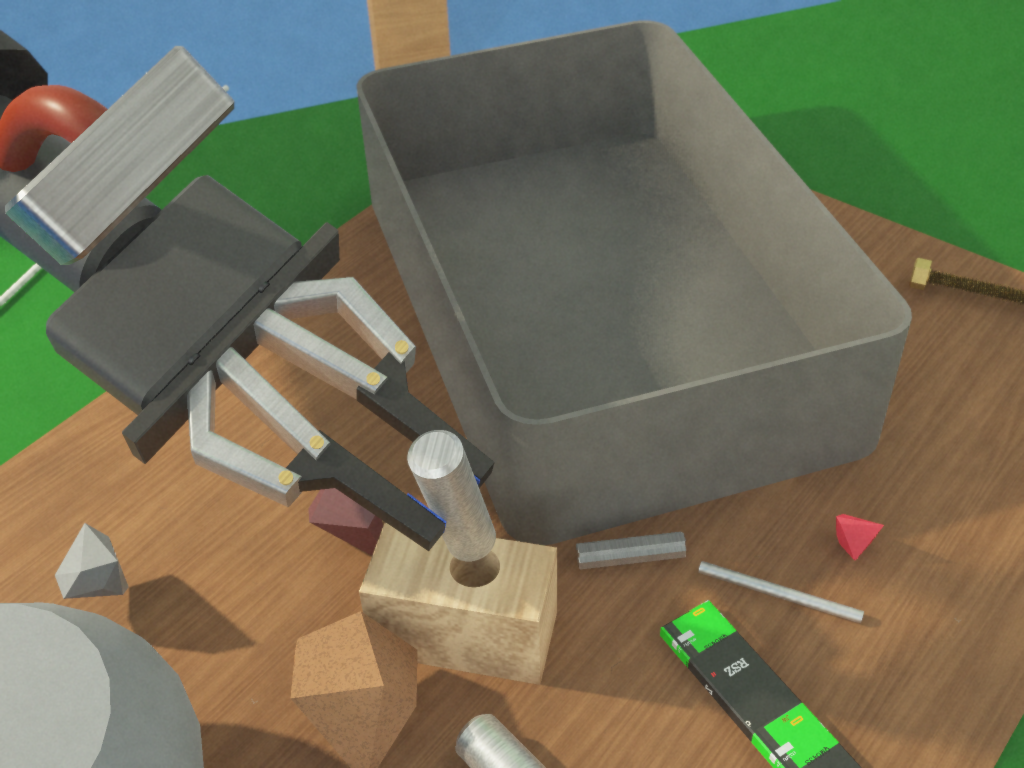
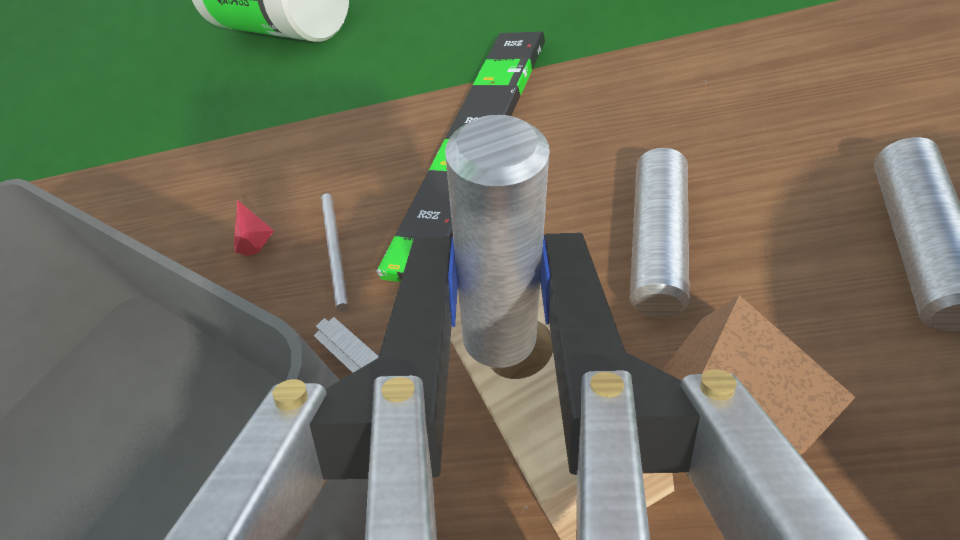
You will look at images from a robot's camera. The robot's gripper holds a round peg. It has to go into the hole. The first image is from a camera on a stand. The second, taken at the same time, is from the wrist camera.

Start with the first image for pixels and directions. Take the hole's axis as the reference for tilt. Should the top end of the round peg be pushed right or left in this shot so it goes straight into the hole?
Right.
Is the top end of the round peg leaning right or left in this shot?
Left.
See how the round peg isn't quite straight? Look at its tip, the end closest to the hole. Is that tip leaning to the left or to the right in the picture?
Right
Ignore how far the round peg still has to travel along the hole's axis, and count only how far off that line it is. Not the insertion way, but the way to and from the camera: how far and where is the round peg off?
4.0 mm too far from the camera
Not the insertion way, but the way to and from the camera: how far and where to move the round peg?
4.0 mm closer to the camera
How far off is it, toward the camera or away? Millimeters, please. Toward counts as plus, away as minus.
-4.0 mm
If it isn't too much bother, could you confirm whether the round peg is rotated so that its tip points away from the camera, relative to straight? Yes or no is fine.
Yes
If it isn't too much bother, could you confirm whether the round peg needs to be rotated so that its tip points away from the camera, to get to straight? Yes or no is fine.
No
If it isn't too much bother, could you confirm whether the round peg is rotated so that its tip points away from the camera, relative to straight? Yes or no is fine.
Yes
